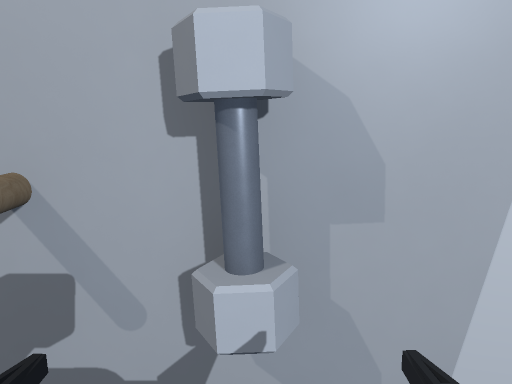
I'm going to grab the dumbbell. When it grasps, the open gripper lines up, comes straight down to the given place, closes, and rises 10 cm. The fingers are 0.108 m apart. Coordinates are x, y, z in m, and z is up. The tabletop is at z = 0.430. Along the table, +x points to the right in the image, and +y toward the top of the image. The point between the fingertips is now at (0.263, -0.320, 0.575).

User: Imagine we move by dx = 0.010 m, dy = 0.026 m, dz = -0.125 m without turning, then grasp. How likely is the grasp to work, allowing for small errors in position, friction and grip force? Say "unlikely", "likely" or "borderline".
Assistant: borderline
